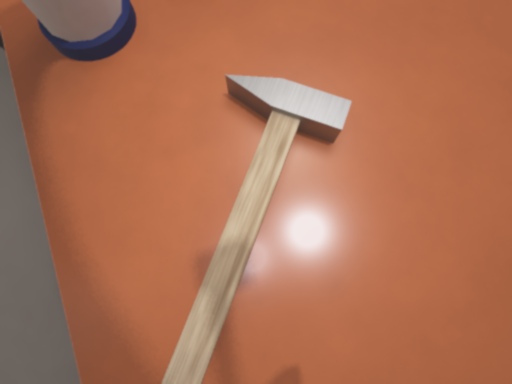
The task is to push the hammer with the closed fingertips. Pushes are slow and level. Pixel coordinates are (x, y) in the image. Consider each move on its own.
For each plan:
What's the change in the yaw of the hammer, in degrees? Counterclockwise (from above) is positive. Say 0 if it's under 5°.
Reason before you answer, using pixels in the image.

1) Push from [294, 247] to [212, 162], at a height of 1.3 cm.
Center of mass: [288, 122]
Looking along the push, its line passes 7.4 cm left of the center of mass.
Pushing on the left turns it clockwise.
Answer: -39

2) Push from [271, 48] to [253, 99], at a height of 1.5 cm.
Center of mass: [288, 122]
Looking along the push, its line passes 3.6 cm right of the center of mass.
Pushing on the right turns it counterclockwise.
Answer: 18

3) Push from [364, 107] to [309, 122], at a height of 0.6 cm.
Center of mass: [288, 122]
Looking along the push, its line passes 0.2 cm left of the center of mass.
That leaves almost no lever to turn it.
Answer: 0

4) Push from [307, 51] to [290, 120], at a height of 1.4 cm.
Center of mass: [288, 122]
Looking along the push, its line passes 0.1 cm left of the center of mass.
That leaves almost no lever to turn it.
Answer: 0

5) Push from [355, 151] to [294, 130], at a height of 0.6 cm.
Center of mass: [288, 122]
Looking along the push, its line passes 0.2 cm left of the center of mass.
That leaves almost no lever to turn it.
Answer: 0

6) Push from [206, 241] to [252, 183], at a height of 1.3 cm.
Center of mass: [288, 122]
Looking along the push, its line passes 0.9 cm right of the center of mass.
Pushing on the right turns it counterclockwise.
Answer: 10

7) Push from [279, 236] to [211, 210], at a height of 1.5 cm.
Center of mass: [288, 122]
Looking along the push, its line passes 9.8 cm left of the center of mass.
Pushing on the left turns it clockwise.
Answer: -23

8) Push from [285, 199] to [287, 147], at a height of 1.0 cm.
Center of mass: [288, 122]
The line of the push goes through the center of mass.
The fingertip meets that side 72° from head-on, so it slides along it, and the force ends up left of the center of mass.
That turns it clockwise.
Answer: -10
